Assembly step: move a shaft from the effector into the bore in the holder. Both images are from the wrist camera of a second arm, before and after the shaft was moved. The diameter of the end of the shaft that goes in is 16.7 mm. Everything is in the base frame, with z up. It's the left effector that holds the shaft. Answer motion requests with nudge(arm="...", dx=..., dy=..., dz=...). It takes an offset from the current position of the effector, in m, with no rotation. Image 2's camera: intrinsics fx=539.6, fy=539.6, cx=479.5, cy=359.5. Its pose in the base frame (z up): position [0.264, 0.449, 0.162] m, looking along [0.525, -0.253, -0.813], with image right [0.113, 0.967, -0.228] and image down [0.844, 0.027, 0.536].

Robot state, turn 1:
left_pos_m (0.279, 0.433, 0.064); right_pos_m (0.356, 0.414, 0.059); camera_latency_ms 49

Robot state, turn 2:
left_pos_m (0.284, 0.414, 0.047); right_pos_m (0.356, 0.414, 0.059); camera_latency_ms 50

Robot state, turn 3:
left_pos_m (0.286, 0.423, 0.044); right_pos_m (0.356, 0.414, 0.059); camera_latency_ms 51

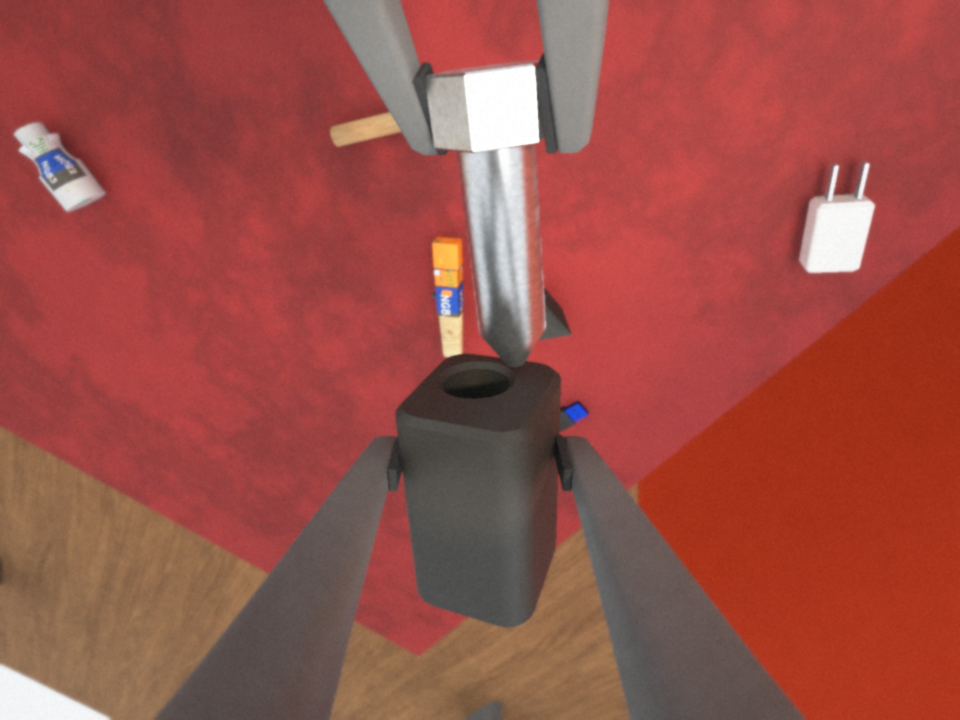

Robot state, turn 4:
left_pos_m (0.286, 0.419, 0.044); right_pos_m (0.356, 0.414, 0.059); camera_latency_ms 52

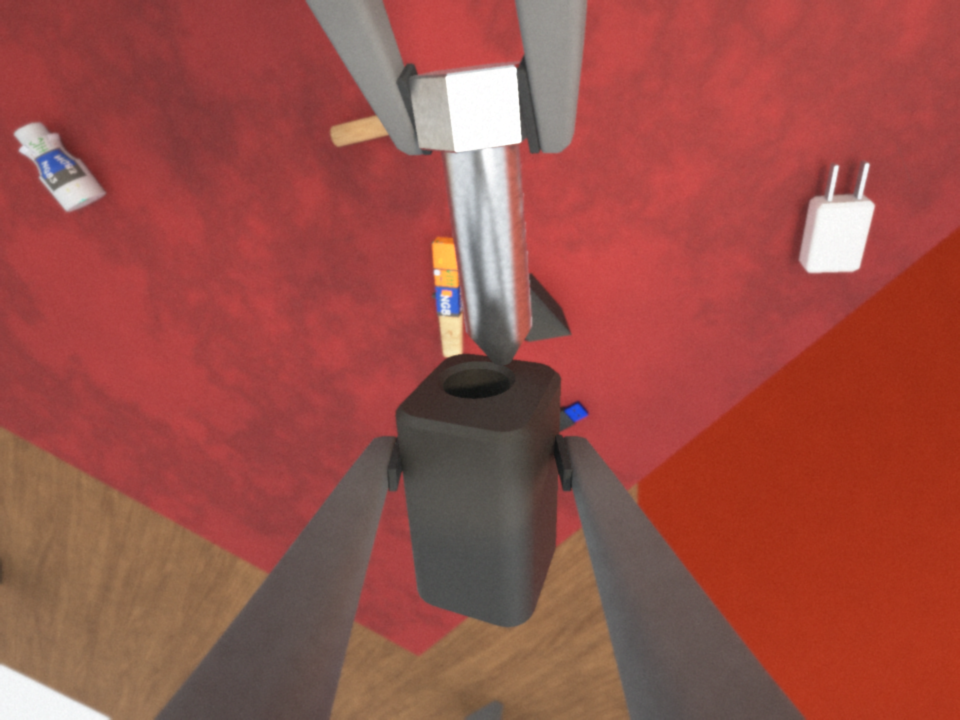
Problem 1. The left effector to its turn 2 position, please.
nudge(arm="left", dx=-0.002, dy=-0.005, dz=0.003)
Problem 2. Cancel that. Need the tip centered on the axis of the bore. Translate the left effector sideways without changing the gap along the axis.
nudge(arm="left", dx=-0.001, dy=-0.005, dz=0.007)
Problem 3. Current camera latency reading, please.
52 ms
